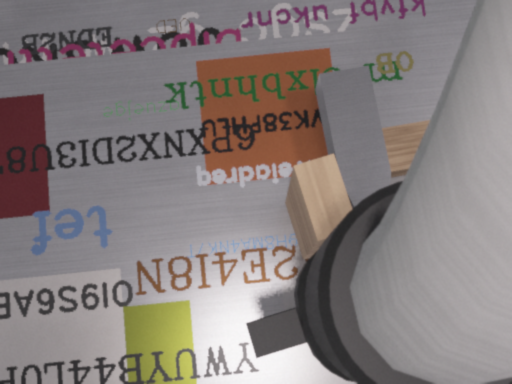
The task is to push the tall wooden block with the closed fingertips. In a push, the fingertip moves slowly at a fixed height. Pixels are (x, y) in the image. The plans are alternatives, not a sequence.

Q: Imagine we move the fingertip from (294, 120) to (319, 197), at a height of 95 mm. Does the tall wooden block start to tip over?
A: Yes.

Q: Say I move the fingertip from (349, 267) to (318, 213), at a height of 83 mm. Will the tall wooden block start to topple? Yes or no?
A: Yes
